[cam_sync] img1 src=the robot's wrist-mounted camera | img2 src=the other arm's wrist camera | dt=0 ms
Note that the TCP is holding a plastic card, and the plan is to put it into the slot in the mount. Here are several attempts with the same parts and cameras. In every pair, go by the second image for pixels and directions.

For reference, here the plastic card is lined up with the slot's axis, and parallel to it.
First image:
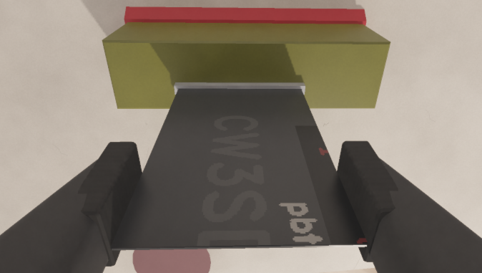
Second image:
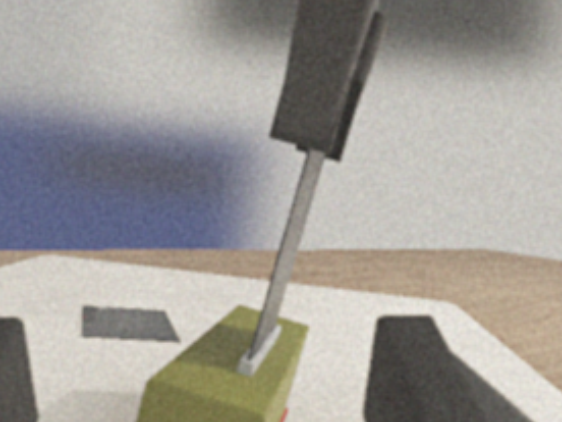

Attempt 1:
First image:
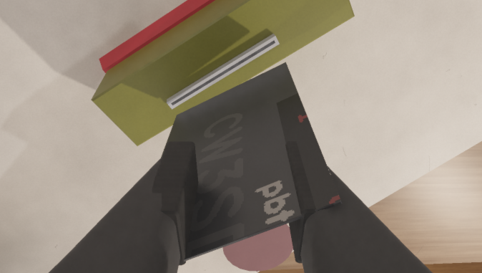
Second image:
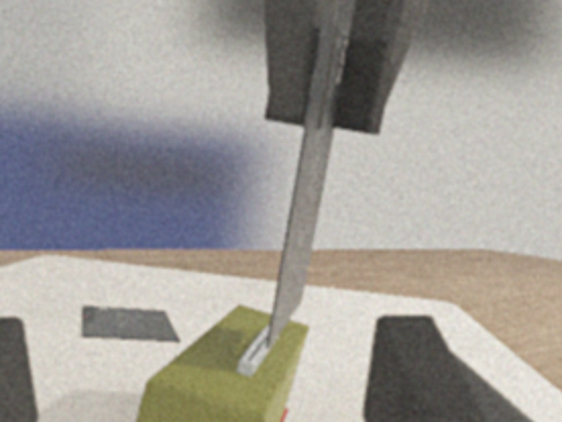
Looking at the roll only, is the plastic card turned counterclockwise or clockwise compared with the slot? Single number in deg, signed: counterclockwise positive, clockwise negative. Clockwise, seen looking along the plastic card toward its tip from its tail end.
-3

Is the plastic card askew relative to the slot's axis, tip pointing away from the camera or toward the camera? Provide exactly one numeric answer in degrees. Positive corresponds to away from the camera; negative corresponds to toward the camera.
5

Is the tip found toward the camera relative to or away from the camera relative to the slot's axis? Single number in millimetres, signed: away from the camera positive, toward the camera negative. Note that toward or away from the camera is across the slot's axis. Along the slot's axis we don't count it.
0

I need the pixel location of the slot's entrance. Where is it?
(263, 341)

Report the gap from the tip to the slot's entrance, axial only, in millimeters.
8

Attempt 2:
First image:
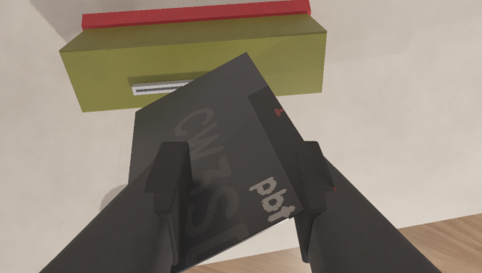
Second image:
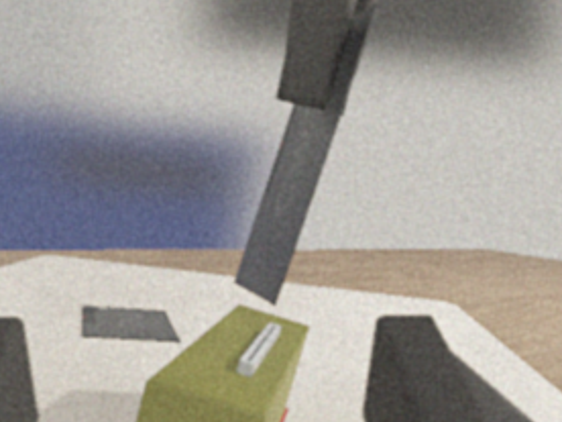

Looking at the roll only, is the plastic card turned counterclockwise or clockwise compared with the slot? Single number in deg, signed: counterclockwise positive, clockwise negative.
22

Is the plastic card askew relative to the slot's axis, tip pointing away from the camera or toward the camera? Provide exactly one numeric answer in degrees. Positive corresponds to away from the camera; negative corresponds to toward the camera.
-8

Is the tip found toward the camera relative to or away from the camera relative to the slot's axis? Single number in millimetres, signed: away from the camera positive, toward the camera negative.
1

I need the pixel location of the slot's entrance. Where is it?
(263, 341)

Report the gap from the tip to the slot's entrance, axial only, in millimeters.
14

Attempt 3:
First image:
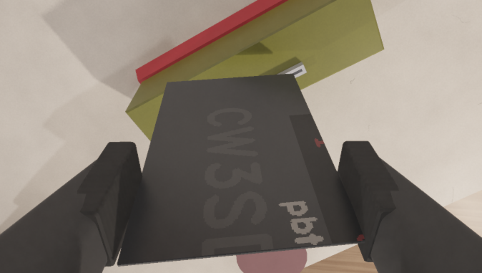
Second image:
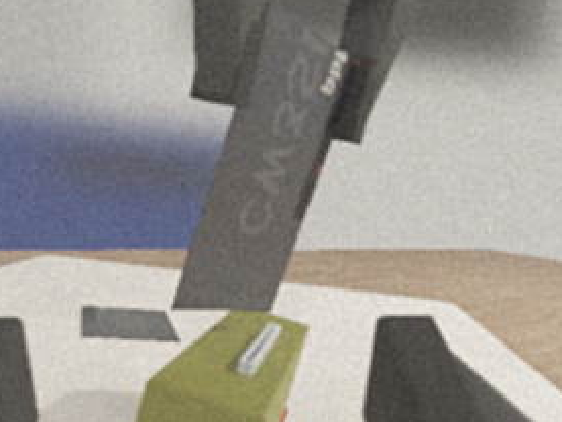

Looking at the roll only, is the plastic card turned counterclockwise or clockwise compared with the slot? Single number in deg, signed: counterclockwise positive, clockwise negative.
-25

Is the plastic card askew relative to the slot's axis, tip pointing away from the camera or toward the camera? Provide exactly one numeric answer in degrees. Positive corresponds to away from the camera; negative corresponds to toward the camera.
0

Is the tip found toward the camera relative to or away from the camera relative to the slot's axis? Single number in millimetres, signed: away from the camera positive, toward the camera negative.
0

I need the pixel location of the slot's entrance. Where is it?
(263, 341)

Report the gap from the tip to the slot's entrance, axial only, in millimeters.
6

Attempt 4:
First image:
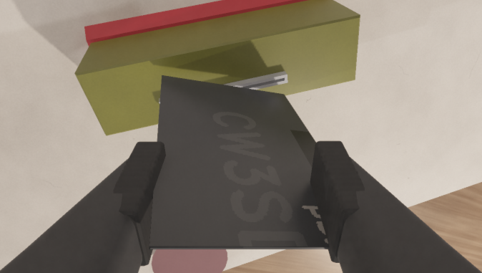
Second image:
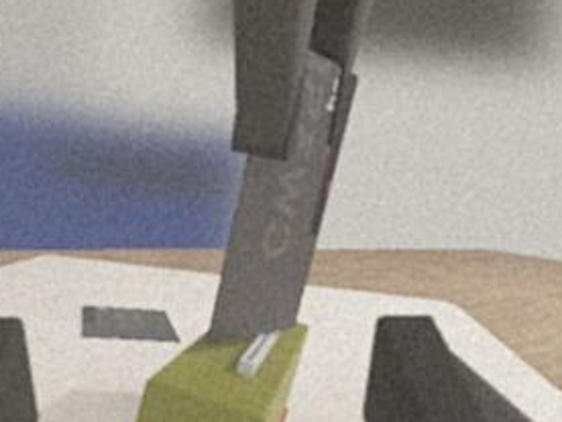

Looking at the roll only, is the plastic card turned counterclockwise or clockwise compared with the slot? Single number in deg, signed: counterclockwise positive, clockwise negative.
-22

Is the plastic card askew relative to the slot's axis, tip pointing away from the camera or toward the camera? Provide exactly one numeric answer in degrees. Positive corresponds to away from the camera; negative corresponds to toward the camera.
0

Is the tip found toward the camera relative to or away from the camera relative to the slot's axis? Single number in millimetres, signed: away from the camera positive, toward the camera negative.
1

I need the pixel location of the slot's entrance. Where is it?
(263, 341)

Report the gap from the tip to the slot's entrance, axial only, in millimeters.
1

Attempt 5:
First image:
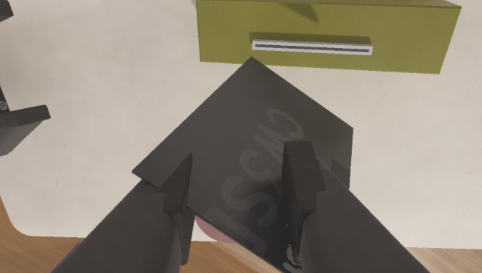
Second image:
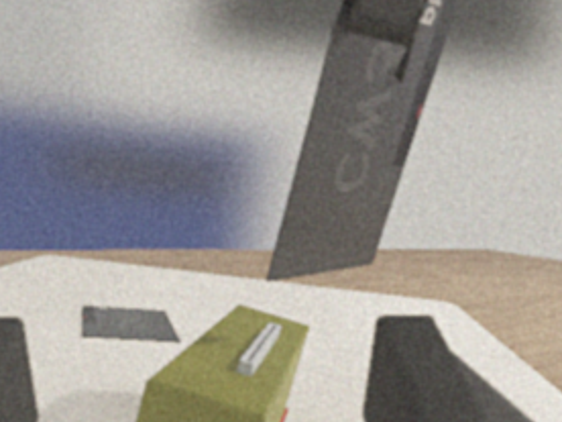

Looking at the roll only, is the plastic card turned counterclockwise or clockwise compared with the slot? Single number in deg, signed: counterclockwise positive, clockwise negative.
-30

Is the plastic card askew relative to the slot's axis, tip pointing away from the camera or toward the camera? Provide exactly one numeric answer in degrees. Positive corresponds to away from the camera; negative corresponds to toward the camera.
10

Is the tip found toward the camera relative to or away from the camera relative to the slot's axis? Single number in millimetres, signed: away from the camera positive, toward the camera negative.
-4

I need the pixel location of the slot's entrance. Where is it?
(263, 341)

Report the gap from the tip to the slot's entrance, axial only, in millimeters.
27
